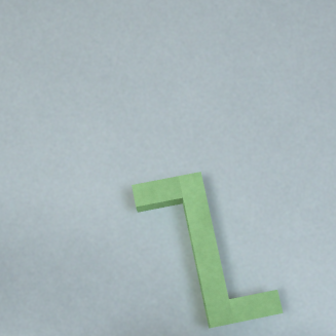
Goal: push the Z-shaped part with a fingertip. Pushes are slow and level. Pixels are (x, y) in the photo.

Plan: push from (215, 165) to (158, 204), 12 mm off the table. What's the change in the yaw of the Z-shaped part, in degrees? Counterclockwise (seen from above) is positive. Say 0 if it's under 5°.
28
